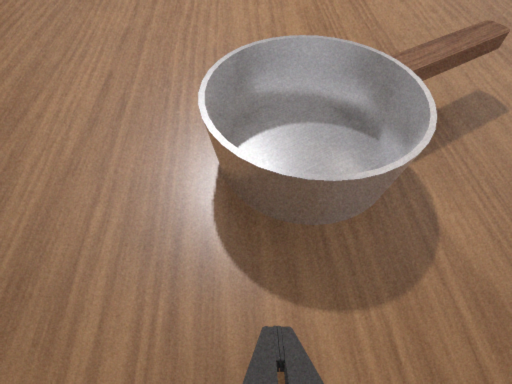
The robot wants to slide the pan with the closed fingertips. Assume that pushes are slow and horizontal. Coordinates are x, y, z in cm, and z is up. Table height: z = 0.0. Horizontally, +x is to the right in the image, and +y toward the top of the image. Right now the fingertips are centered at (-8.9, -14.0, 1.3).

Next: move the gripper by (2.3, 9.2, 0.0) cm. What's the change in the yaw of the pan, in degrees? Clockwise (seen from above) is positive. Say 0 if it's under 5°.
0

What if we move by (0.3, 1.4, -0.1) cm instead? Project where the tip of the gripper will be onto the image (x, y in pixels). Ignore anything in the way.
(282, 301)

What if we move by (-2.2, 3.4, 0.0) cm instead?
(233, 263)

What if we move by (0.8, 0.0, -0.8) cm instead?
(292, 335)
